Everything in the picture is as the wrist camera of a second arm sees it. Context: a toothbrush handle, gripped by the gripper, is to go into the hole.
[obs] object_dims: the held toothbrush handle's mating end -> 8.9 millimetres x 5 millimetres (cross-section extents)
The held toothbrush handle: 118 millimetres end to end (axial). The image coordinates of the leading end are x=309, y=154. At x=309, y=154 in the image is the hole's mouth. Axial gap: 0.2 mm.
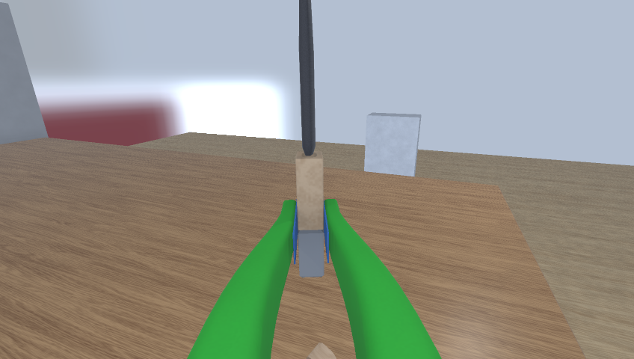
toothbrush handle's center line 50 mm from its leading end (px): x=306, y=41
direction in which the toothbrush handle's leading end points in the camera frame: [0.02, 0.94, 0.33]
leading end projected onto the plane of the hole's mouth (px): x=309, y=155

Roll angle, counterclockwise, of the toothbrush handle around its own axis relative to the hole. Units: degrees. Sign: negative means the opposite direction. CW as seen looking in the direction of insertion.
-22

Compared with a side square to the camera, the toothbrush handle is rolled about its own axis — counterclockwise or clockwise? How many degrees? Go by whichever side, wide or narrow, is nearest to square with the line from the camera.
clockwise, 22°
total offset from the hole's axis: 0.4 mm
